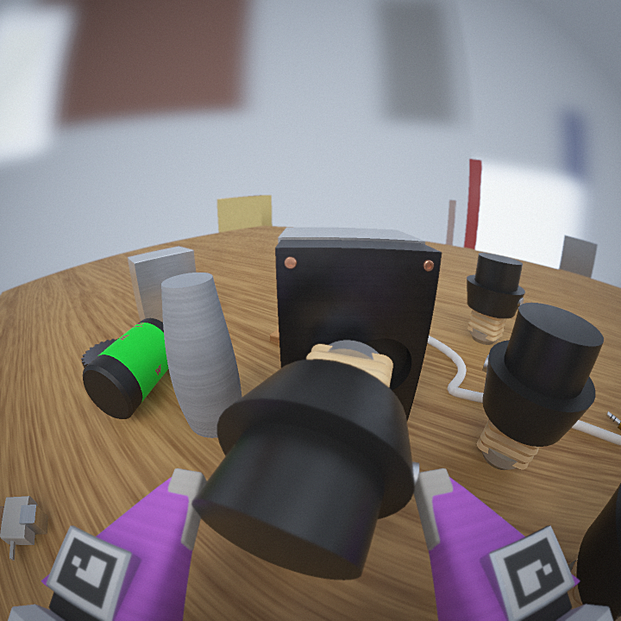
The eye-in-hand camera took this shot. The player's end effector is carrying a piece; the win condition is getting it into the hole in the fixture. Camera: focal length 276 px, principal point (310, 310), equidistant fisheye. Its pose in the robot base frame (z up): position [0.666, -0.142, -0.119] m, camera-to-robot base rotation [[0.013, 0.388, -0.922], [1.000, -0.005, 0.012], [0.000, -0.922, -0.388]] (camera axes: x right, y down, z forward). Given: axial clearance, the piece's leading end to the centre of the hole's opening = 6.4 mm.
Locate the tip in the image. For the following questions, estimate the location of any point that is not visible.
(353, 365)
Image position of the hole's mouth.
(379, 368)
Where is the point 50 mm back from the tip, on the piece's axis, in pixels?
(311, 467)
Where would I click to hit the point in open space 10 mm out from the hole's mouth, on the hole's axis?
(384, 382)
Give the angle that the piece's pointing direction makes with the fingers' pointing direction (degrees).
20 degrees
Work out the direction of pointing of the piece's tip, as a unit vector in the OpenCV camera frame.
[0.34, -0.40, 0.85]
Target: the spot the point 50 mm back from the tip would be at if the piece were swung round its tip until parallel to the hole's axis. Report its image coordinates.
(377, 469)
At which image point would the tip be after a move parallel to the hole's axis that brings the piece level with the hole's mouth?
(351, 356)
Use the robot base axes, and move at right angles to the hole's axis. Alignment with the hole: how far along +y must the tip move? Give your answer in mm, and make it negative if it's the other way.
12.7
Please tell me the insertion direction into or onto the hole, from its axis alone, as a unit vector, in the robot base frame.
[-1.00, 0.01, 0.00]
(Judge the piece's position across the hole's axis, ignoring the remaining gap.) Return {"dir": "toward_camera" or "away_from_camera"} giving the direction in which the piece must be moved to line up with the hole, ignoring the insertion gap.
{"dir": "away_from_camera"}
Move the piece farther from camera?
Yes
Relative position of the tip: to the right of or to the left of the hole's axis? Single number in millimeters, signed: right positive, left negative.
-9.7
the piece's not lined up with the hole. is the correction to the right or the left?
to the right
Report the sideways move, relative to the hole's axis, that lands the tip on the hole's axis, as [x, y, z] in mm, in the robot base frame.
[0.2, 12.7, -6.5]
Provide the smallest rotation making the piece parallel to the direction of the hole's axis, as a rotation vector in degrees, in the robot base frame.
[0, -2, 20]
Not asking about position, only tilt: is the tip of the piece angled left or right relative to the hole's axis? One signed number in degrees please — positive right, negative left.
20
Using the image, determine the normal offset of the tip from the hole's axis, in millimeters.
14.3 mm
